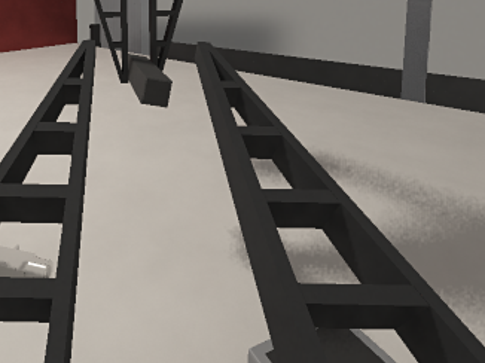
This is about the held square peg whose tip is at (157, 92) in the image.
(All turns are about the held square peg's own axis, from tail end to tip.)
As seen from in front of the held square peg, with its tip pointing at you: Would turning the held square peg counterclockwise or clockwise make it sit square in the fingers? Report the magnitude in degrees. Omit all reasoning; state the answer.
Counterclockwise, 12 degrees
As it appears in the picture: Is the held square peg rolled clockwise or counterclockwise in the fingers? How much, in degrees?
Clockwise, 12 degrees
